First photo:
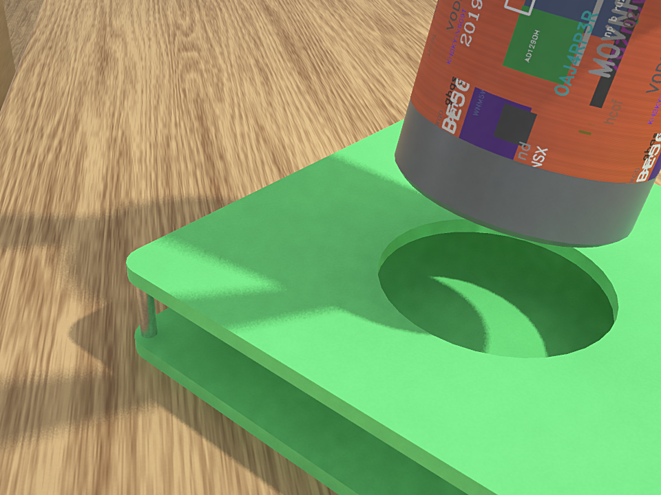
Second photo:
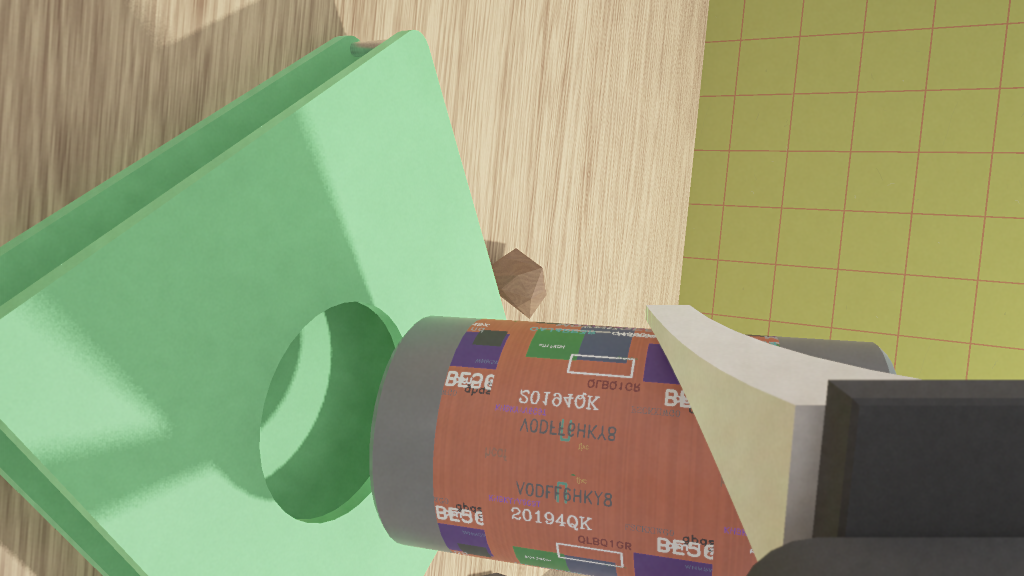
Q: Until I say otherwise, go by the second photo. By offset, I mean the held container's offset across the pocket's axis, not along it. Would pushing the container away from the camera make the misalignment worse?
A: No

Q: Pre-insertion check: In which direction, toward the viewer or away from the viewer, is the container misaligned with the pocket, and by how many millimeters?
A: Toward the viewer, 1.3 mm

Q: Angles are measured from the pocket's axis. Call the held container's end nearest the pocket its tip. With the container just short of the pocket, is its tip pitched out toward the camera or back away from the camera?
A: Out toward the camera

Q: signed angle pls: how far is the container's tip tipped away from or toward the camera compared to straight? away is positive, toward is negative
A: -9°

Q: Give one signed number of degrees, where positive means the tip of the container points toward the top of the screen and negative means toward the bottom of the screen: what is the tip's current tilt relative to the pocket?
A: -6

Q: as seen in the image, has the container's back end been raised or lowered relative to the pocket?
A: it's been raised.
